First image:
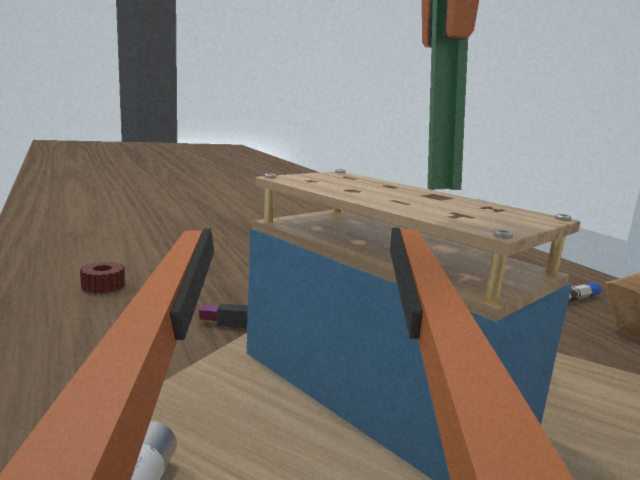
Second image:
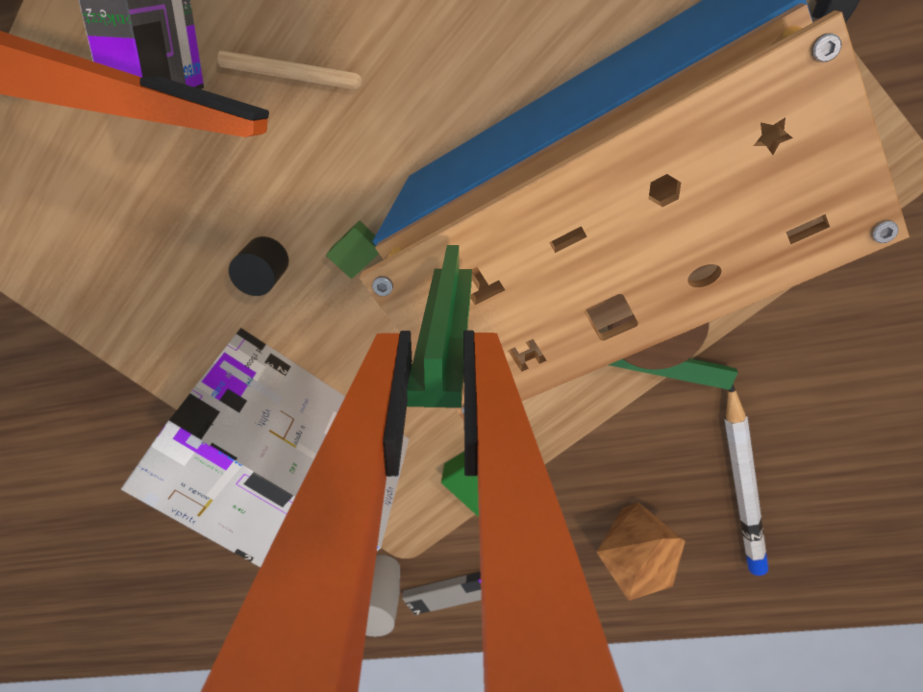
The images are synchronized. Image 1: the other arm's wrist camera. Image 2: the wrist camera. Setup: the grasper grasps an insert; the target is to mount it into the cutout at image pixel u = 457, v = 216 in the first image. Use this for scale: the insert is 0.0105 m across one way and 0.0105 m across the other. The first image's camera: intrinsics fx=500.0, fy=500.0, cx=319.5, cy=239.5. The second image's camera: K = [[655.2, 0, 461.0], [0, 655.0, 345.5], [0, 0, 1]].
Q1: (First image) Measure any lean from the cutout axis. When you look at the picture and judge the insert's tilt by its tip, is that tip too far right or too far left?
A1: The tip is too far right.
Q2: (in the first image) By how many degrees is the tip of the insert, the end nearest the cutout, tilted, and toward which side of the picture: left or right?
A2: 6° to the right
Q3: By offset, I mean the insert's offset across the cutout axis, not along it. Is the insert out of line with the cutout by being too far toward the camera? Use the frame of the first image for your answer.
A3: Yes
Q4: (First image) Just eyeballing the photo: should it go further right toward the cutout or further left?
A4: It should go further right.
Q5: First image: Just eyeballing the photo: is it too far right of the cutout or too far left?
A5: It's too far left.
